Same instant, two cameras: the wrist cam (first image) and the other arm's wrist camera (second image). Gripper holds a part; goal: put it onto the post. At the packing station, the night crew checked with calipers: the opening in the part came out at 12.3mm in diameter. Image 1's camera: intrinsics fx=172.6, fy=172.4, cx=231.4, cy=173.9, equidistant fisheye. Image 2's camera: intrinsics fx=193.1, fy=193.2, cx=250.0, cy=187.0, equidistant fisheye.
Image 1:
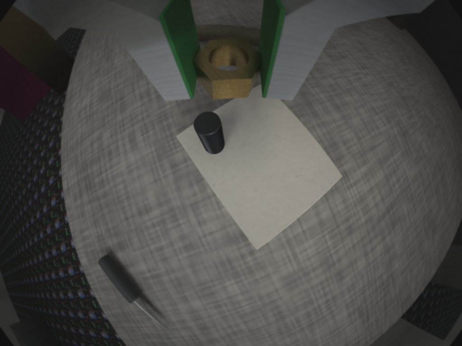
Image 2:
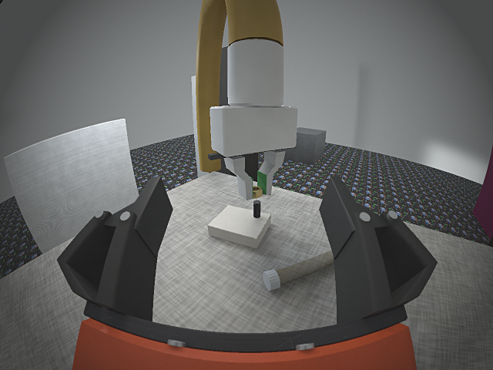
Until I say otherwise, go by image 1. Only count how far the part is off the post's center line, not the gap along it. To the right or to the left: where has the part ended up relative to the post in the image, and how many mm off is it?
To the right, 11.0 mm
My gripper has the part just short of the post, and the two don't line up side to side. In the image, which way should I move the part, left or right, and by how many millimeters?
Left, 11.0 mm
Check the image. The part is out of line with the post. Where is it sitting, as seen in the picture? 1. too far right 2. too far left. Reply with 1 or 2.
1
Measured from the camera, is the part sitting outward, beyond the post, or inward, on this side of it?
Outward
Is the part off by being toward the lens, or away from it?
Away from the lens, 7.2 mm.
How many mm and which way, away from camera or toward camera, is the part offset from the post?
7.2 mm away from the camera.
